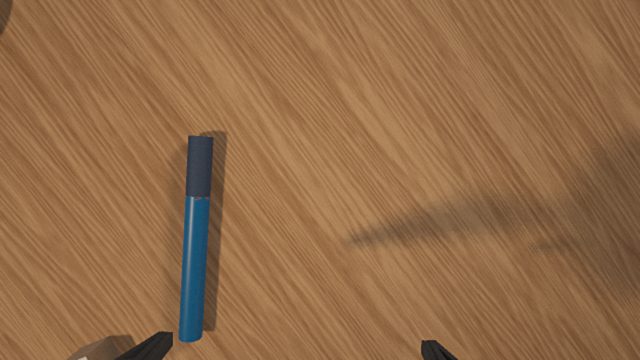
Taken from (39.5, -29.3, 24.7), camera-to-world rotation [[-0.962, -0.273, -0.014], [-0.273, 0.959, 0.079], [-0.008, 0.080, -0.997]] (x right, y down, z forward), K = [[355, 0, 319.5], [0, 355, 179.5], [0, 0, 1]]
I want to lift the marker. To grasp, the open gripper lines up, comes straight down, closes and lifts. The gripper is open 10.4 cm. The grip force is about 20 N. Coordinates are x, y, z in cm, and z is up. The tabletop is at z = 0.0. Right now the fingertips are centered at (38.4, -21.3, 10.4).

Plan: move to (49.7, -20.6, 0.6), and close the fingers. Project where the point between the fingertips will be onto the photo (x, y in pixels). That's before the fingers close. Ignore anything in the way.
(147, 233)

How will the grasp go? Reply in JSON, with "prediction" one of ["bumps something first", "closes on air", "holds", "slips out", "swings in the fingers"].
{"prediction": "holds"}
